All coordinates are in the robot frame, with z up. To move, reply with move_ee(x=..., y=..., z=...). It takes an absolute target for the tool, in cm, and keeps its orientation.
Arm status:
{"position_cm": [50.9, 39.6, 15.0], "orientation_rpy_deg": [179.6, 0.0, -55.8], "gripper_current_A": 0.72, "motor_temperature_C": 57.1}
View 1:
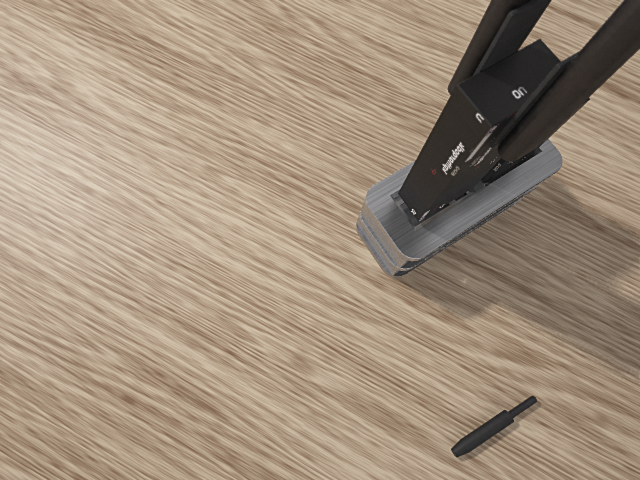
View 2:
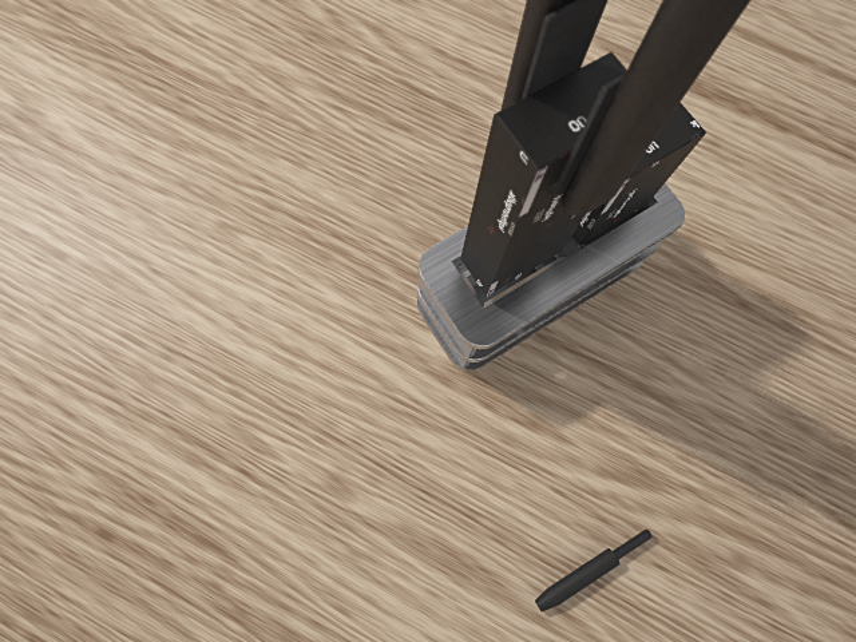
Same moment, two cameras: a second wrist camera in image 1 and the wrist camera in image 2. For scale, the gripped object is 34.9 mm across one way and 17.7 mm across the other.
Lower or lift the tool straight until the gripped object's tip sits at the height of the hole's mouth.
move_ee(x=50.9, y=39.6, z=14.6)
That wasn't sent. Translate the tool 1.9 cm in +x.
move_ee(x=52.8, y=39.6, z=15.0)
